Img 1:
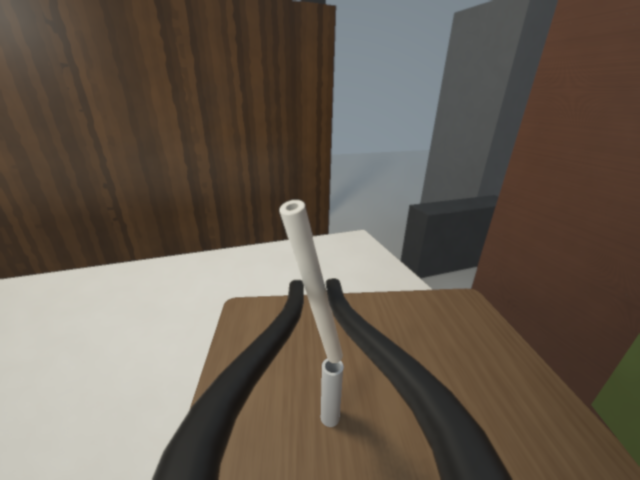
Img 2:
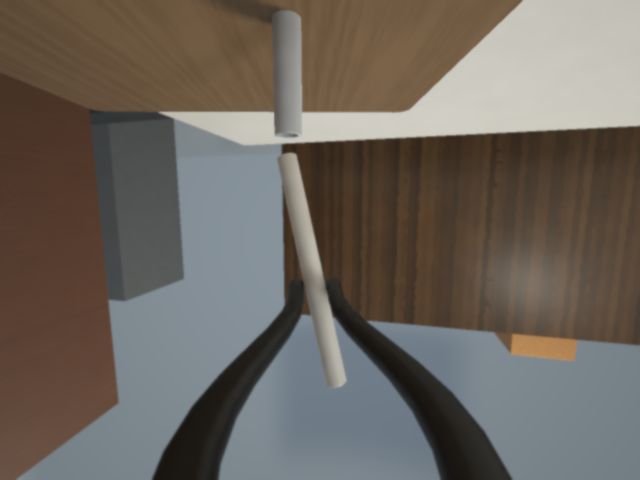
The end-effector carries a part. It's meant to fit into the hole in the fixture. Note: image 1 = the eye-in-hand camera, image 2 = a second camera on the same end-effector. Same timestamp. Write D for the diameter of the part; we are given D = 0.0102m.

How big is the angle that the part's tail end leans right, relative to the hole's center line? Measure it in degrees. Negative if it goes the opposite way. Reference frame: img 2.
11

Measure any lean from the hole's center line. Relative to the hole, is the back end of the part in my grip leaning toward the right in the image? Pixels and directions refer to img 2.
Yes

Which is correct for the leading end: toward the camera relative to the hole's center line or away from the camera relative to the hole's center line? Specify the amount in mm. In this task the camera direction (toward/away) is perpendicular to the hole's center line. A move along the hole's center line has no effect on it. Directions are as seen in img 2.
toward, 1.1 mm

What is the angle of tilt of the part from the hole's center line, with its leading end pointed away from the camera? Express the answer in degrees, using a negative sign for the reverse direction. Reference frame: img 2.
13

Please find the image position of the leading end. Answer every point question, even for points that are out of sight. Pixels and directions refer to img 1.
(335, 355)

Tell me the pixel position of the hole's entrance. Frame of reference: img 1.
(332, 366)

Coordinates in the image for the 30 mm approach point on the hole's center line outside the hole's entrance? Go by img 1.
(334, 332)

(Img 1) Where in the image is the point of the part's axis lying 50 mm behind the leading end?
(321, 308)

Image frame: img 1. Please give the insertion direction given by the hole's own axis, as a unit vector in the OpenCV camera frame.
[-0.02, 0.89, 0.45]

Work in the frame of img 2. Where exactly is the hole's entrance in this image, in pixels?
(288, 135)

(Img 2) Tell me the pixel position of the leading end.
(286, 157)

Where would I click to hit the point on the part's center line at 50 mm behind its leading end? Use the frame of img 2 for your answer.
(307, 250)

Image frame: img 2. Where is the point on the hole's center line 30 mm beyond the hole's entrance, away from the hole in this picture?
(289, 193)

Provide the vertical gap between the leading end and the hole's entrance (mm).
11.2 mm

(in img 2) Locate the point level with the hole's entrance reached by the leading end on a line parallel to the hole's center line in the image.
(286, 134)

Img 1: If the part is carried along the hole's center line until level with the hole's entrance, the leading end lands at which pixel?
(334, 367)
